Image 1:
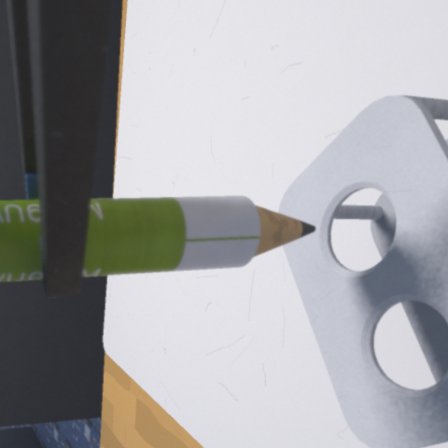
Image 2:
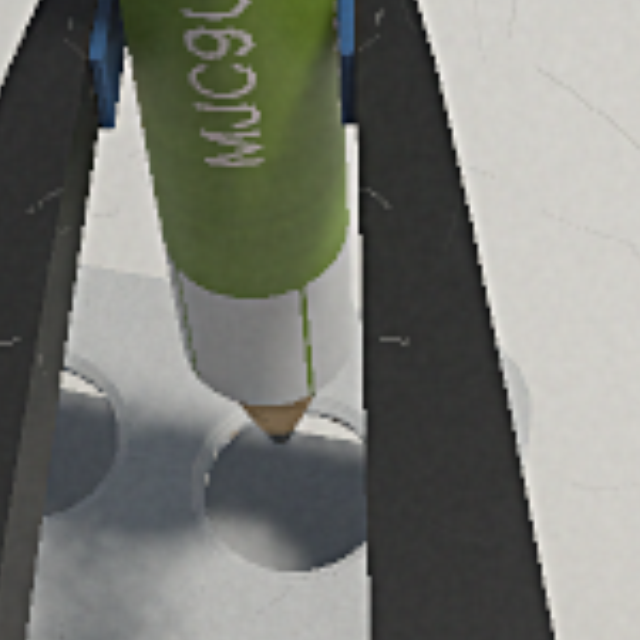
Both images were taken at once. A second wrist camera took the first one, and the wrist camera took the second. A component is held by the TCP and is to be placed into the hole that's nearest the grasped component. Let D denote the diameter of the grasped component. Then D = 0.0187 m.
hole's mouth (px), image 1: (355, 230)
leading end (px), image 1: (313, 228)
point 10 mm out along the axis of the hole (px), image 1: (326, 229)
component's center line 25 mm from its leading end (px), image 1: (232, 232)
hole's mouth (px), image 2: (294, 484)
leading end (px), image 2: (281, 437)
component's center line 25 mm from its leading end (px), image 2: (267, 323)
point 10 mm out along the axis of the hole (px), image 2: (290, 450)
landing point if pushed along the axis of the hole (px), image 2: (288, 492)
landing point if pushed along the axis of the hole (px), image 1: (359, 229)
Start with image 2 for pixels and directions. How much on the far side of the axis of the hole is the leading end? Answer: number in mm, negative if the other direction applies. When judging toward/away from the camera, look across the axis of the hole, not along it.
-1.0
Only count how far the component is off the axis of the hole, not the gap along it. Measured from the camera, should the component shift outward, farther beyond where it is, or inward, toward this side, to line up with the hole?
Outward
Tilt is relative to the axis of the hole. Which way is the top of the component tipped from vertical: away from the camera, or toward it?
away
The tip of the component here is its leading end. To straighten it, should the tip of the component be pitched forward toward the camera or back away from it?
The tip should be pitched back away from the camera.
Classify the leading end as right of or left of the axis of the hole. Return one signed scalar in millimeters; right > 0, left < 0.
-0.9
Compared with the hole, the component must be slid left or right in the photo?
Right
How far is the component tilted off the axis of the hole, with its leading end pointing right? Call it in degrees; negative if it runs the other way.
0
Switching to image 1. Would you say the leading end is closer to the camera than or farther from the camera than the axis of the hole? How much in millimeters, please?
1.3 mm closer
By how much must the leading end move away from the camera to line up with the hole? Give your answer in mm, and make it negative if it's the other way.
1.3
